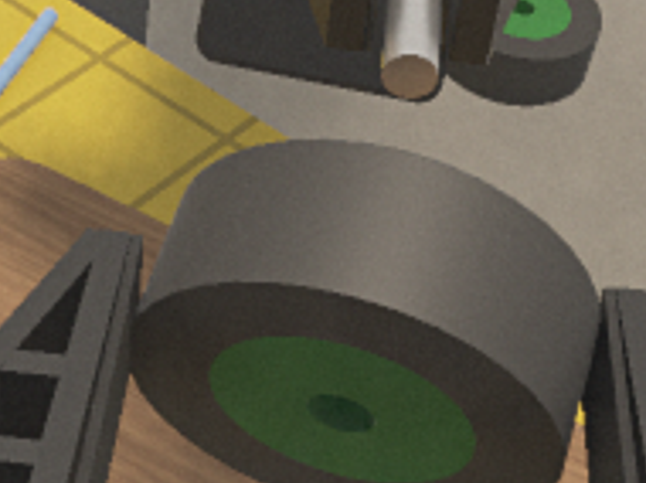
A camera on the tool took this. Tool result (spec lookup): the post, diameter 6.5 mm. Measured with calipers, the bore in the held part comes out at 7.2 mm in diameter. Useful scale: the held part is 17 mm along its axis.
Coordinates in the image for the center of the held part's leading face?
[385, 272]

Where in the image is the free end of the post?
[409, 76]

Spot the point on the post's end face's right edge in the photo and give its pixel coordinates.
[438, 77]

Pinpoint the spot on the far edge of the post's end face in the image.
[408, 98]

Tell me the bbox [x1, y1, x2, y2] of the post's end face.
[381, 54, 438, 98]

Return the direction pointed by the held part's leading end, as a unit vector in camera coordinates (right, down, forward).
[0.29, -0.83, 0.48]

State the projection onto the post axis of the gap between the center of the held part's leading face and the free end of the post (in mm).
32.3

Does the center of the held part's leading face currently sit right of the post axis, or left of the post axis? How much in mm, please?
1.4 mm left

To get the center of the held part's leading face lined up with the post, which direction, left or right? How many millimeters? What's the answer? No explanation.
1.4 mm right

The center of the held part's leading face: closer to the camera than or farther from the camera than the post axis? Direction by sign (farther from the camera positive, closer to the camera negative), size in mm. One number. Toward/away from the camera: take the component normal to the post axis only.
-0.4

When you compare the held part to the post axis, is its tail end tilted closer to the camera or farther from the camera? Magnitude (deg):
11.7° farther

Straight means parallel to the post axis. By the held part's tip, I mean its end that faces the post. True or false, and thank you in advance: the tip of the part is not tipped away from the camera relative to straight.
True

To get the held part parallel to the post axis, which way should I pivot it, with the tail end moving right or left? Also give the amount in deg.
12.2° right

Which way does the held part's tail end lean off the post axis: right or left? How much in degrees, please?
12.2° left
